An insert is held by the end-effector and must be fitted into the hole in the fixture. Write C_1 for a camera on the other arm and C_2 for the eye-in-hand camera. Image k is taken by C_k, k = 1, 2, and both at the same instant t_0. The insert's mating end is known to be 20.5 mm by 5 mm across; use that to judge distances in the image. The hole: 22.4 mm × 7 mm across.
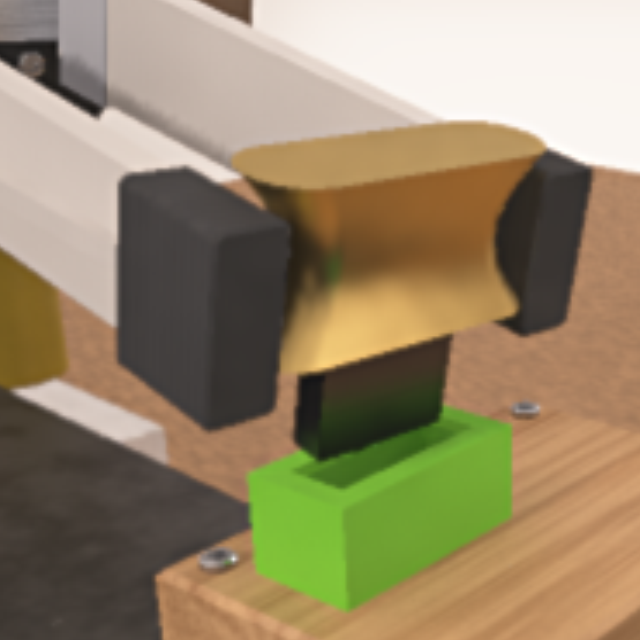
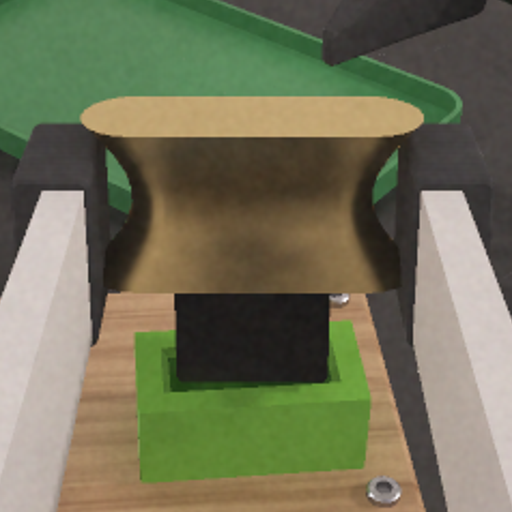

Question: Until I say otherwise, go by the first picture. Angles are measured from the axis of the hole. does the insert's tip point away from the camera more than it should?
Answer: yes
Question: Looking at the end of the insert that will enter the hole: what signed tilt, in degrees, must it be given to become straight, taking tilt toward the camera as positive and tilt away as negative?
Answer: 8°
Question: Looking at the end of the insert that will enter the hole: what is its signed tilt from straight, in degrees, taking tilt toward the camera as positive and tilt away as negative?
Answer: -8°
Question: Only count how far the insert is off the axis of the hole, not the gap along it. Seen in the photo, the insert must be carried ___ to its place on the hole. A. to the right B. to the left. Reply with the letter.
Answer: A
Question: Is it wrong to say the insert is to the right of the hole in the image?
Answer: Yes
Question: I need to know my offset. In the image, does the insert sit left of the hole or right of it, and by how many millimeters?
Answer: Left of it, 2 mm
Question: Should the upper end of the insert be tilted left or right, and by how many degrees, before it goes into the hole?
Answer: Left, 8 degrees
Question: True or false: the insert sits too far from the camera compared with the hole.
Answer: True
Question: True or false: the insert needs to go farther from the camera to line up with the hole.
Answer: False
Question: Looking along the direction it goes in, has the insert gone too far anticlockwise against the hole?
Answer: No
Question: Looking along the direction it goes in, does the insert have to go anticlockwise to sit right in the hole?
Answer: Yes
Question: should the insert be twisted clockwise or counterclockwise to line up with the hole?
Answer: counterclockwise
